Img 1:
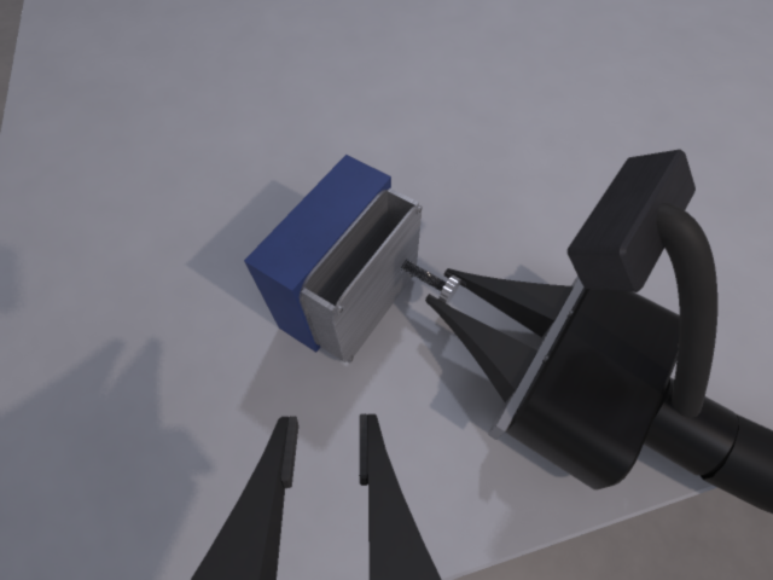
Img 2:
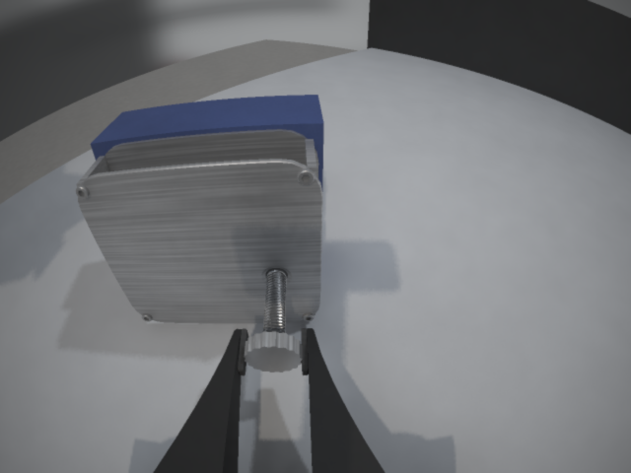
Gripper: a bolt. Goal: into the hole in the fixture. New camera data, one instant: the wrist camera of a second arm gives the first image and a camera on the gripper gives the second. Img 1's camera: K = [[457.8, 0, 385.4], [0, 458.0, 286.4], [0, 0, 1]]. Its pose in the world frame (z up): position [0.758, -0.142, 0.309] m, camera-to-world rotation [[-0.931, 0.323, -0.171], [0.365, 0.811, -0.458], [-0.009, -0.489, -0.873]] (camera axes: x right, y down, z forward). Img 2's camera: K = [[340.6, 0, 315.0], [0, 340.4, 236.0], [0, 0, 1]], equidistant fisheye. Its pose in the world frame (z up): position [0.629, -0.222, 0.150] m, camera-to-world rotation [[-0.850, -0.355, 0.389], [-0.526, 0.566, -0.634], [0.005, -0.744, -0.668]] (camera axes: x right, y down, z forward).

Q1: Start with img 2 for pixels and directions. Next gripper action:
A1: Move the bolt 0.7 mm away from the viewer. Then guide it straight in.
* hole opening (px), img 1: (404, 265)
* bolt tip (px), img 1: (405, 264)
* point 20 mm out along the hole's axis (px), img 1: (430, 279)
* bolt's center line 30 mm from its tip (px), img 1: (443, 286)
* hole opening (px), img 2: (276, 277)
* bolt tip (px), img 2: (276, 276)
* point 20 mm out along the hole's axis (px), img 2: (275, 318)
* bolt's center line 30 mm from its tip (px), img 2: (273, 341)
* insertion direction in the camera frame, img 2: [-0.06, -0.67, 0.74]
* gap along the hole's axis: 0.2 mm
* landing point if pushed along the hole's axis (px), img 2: (276, 275)
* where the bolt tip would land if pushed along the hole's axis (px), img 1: (405, 264)
